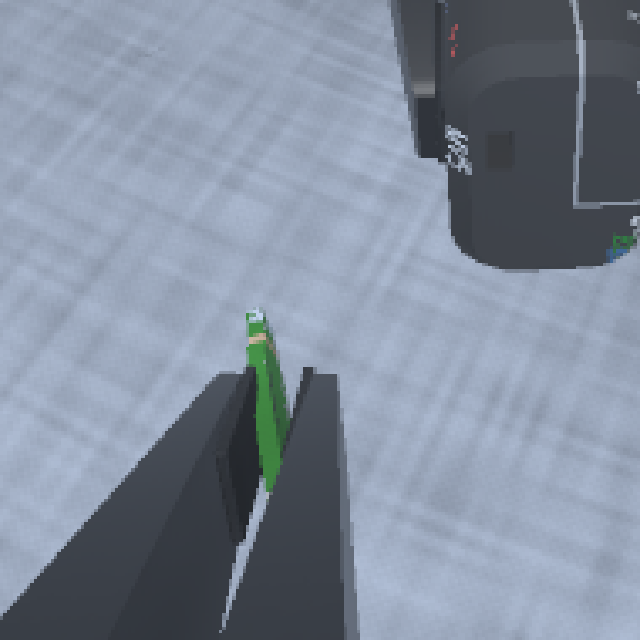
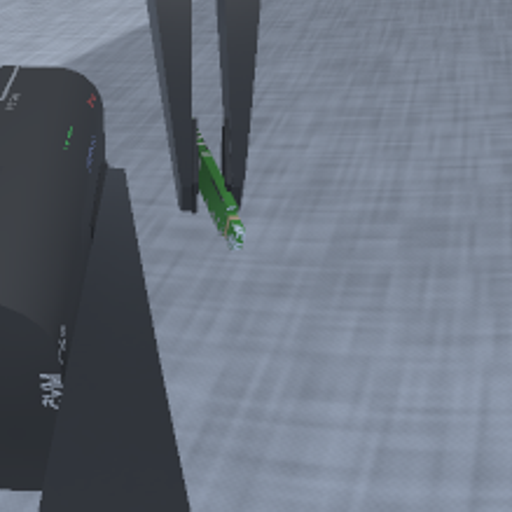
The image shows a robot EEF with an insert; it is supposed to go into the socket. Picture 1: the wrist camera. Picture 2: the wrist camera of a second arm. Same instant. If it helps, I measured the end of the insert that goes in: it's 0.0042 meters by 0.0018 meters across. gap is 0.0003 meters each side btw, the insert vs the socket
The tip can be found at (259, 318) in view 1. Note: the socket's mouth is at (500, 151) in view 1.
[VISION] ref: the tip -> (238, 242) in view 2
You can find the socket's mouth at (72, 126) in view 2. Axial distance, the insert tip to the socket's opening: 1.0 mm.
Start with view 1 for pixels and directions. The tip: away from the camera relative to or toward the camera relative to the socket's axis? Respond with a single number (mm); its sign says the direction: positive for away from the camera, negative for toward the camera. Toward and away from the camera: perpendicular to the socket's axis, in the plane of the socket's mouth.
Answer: 26.3
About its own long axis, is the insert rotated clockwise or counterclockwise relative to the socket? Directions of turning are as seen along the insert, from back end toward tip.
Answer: counterclockwise
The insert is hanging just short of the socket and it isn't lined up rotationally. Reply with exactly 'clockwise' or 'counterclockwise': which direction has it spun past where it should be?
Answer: counterclockwise
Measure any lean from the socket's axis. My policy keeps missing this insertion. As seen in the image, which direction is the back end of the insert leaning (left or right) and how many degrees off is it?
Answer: Right, 12 degrees
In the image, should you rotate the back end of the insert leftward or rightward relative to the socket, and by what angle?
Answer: Leftward, 12°
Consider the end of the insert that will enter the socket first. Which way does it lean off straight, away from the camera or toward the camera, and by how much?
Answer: Away from the camera, 3°
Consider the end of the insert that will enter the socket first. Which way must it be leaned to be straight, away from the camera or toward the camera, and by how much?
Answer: Toward the camera, 3°
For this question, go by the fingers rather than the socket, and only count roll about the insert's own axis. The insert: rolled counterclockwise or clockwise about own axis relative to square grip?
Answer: counterclockwise
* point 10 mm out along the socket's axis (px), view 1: (505, 232)
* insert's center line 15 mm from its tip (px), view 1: (275, 432)
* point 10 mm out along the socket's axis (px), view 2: (80, 96)
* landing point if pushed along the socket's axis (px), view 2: (239, 246)
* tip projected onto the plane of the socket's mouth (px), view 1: (260, 311)
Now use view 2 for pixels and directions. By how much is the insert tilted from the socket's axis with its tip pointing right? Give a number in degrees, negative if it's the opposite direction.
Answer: 12
